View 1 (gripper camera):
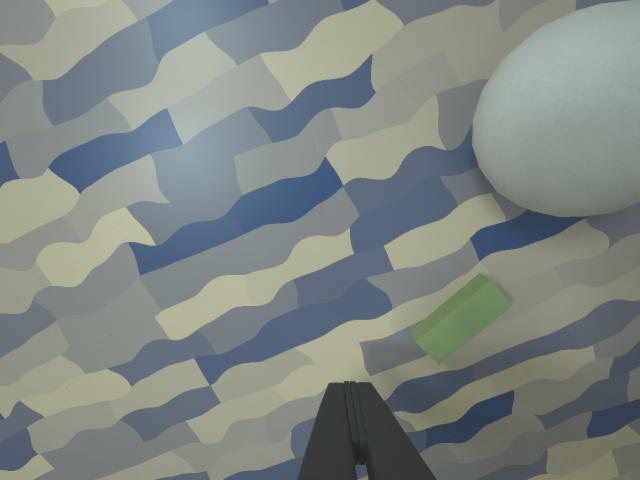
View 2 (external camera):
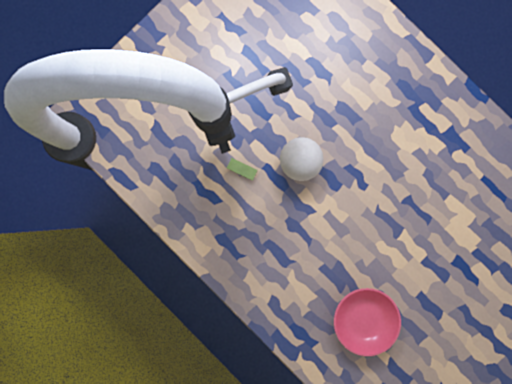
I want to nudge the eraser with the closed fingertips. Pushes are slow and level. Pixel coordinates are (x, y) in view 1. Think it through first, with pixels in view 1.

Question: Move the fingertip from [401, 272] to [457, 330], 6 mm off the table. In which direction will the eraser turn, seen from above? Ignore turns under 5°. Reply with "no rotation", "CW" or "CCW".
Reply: Center of mass: [459, 319]
Looking along the push, its line passes 5 mm right of the center of mass.
Pushing on the right turns it counterclockwise.
Answer: CCW
